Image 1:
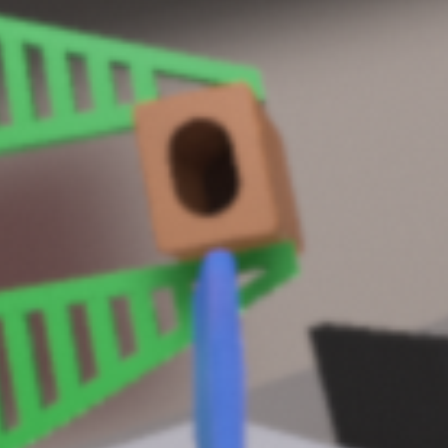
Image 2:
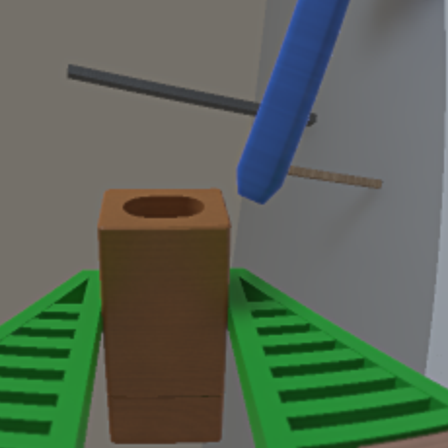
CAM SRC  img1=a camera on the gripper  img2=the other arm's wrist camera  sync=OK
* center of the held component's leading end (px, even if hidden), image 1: (213, 273)
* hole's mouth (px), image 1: (203, 167)
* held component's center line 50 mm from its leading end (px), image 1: (219, 401)
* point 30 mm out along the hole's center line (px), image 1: (166, 135)
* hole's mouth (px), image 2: (163, 206)
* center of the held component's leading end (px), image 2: (251, 198)
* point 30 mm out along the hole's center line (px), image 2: (162, 35)
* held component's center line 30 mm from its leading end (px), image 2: (312, 34)
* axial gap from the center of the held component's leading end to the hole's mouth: 1.7 mm
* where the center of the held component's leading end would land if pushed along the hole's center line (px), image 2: (250, 207)
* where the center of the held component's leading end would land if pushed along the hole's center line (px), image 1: (215, 274)
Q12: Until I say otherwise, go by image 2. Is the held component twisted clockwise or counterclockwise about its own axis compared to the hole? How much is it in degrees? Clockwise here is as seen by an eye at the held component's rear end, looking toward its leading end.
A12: clockwise, 30 degrees
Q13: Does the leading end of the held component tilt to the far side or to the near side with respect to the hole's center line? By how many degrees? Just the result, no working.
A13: near side, 7 degrees
